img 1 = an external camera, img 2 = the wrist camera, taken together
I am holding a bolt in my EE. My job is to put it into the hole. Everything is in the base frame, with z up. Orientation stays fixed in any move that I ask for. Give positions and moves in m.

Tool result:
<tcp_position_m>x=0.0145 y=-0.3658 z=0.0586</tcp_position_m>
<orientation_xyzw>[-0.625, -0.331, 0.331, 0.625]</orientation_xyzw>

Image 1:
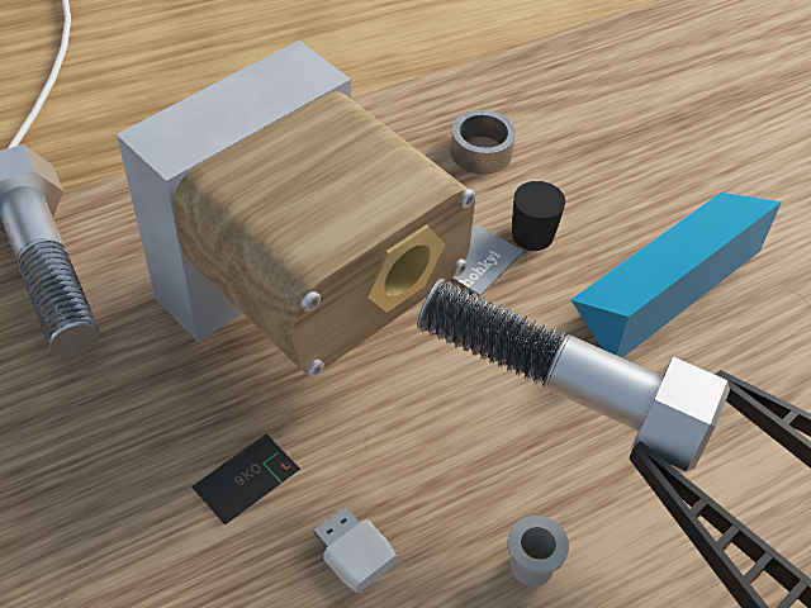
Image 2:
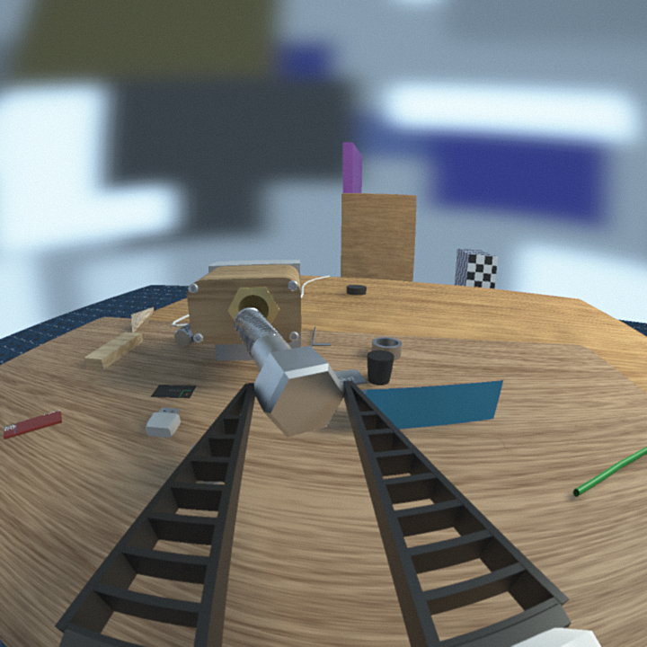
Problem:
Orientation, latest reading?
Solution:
[-0.625, -0.331, 0.331, 0.625]
